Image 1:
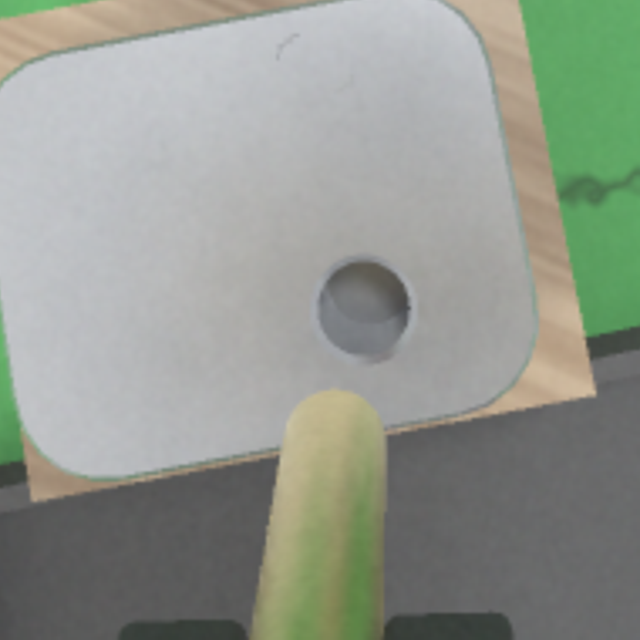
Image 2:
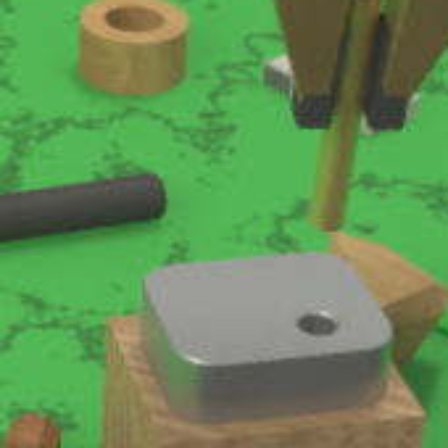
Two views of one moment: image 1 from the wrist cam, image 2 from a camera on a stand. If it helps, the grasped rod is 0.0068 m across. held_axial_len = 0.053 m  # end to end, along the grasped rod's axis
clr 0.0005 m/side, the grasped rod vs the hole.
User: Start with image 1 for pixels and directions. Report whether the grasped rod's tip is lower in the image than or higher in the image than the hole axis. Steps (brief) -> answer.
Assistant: Tip at x=335, y=435, hole at x=363, y=309
Gap along the axis ≈ 24.3 mm
Pushed straight in, it lands at x=354, y=351
Its miss has a component of 41.6 px down in the image
Scale that way ≈ 12.35 px/mm
Offset = 41.6 / 12.35 = 3.4 mm
Answer: lower
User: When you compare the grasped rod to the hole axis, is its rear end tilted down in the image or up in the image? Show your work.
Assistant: Tip at x=335, y=435
20 mm back along its center line: x=321, y=588
If it were straight, that would be at x=310, y=542
The difference has a component of 47.0 px down in the image
At about 19.34 px/mm, that's 47.0 / 19.34 = 2.4 mm
Its rear end leans asin(2.4 / 20) = 7° that way, so its tip points up in the image
Answer: down
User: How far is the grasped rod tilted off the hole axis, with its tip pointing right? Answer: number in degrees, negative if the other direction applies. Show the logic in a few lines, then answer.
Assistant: Tip at x=335, y=435
20 mm back along its center line: x=321, y=588
If it were straight, that would be at x=310, y=542
The difference has a component of 10.8 px right
At about 18.45 px/mm, that's 10.8 / 18.45 = 0.6 mm
Its rear end leans asin(0.6 / 20) = 2° that way, so its tip points left
Answer: -2
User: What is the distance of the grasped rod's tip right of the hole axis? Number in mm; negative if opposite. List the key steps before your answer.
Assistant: Tip at x=335, y=435, hole at x=363, y=309
Gap along the axis ≈ 24.3 mm
Pushed straight in, it lands at x=354, y=351
Its miss has a component of 9.1 px left
Scale that way ≈ 11.98 px/mm
Offset = 9.1 / 11.98 = 0.8 mm
Answer: -0.8
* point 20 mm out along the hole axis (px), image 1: x=350, y=368
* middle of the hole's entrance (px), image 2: x=317, y=322
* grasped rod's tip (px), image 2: x=326, y=224
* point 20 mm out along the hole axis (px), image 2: x=325, y=234
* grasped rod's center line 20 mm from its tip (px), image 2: x=340, y=138
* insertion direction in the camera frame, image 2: [-0.02, 0.91, 0.42]
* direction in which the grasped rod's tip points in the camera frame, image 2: [-0.05, 0.85, 0.53]
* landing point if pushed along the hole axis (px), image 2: x=316, y=332
